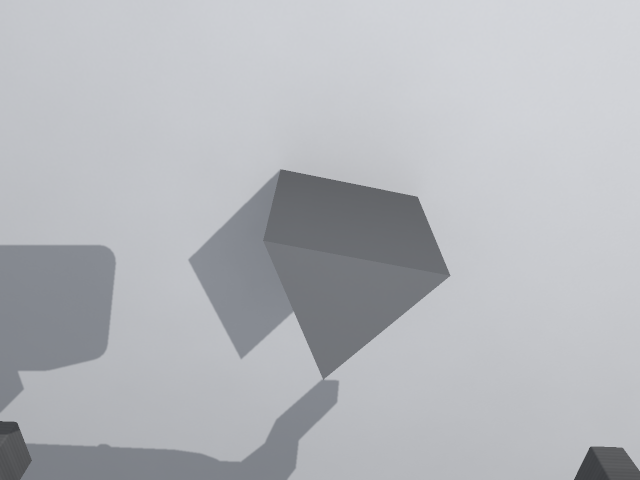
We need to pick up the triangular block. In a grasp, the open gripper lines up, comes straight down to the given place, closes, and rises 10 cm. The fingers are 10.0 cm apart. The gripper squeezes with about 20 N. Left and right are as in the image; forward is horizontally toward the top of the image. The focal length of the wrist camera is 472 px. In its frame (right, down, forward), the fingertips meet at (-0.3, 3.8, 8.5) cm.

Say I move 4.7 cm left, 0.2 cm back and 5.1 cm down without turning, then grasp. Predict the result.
A finger hits the triangular block on the way in.
